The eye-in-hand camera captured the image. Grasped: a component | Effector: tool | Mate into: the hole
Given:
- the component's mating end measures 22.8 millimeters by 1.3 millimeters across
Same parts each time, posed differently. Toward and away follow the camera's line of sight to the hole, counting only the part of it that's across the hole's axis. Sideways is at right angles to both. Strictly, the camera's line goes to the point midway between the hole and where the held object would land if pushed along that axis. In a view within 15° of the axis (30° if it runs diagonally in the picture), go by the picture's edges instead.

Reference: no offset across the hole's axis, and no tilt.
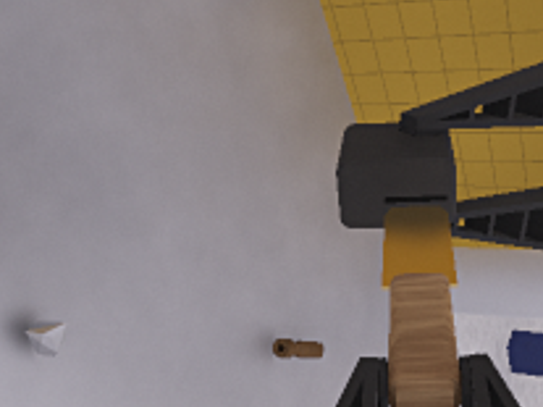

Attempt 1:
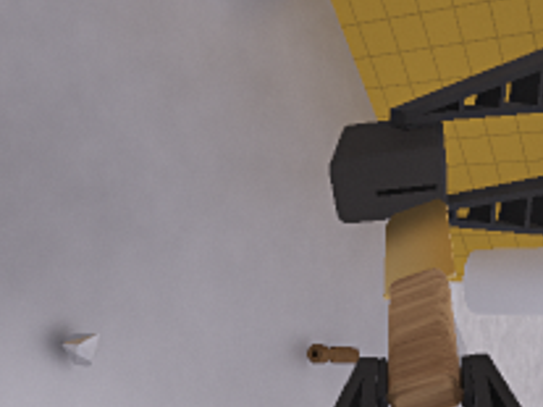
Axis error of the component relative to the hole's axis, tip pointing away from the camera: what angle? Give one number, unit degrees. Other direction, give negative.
-0.8
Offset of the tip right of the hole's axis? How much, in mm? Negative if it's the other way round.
4.0

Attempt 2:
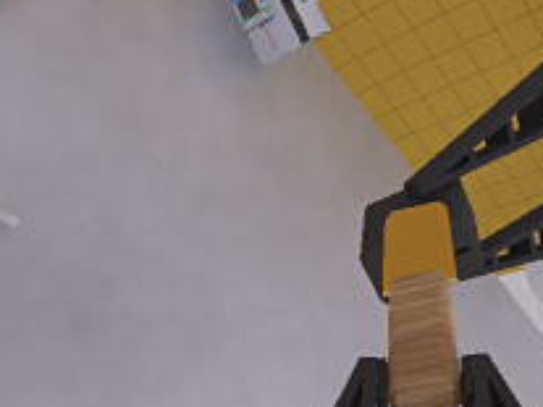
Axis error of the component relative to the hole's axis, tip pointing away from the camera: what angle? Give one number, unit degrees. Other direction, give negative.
0.0
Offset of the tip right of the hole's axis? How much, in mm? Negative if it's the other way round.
-7.7

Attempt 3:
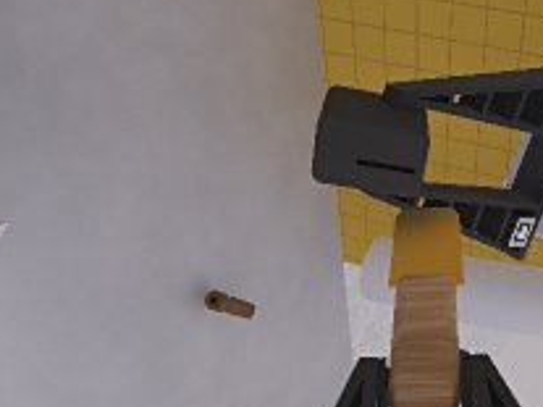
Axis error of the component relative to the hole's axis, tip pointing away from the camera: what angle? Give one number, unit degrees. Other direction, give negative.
0.4
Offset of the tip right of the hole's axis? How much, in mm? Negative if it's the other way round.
15.3

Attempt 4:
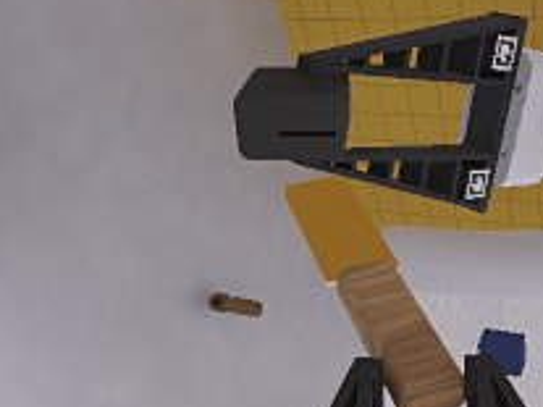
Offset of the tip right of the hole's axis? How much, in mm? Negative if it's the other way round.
6.8

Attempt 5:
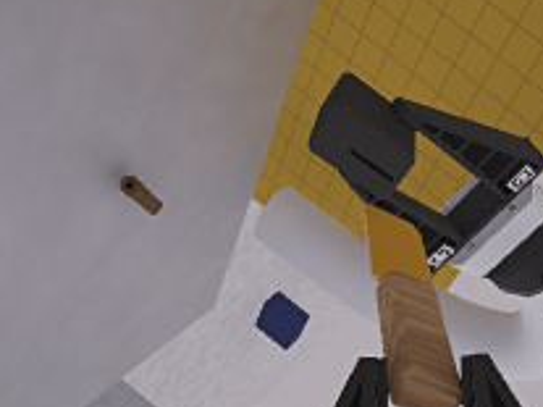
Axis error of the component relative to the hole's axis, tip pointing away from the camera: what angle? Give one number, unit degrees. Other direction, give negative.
4.5
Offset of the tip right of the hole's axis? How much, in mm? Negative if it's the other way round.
9.8

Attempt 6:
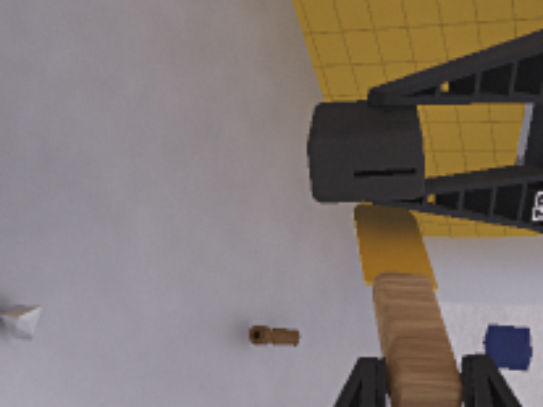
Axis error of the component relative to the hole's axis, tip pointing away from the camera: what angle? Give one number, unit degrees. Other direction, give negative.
-0.4
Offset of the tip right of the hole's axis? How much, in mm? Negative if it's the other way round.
-1.7

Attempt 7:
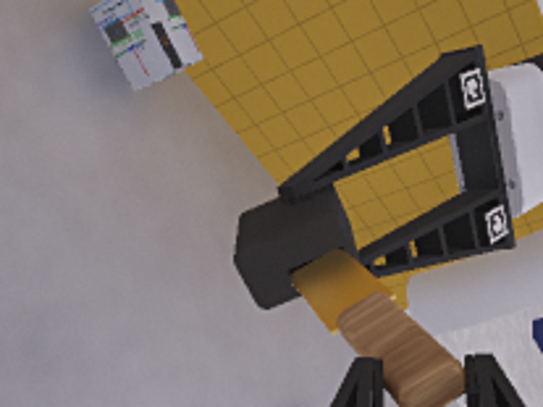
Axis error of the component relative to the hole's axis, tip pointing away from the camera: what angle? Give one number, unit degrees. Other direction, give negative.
5.5
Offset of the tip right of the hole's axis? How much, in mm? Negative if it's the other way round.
-1.0
